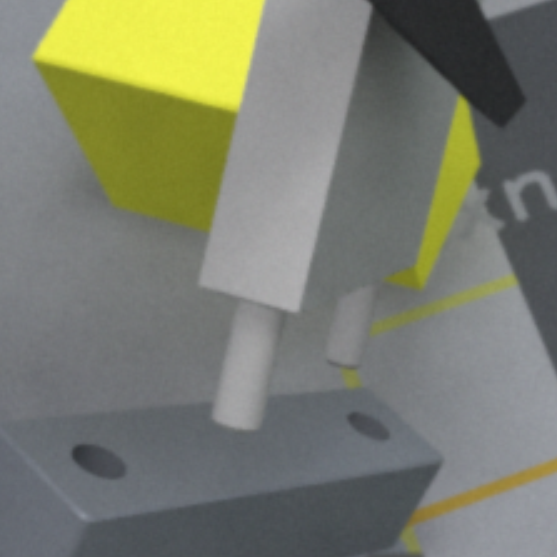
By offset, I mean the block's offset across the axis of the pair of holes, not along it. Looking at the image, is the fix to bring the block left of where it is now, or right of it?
The fix is to bring it left.

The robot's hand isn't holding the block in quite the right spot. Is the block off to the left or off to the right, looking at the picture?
It's off to the right.

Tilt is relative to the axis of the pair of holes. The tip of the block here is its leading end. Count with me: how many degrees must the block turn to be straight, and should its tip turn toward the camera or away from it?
13 degrees, away from the camera.

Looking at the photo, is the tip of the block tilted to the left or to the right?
To the right.

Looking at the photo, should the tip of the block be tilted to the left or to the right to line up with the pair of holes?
To the left.

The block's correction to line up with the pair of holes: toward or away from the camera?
Away

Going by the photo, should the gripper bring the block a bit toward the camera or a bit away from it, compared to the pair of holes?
A bit away from the camera, 1 mm.
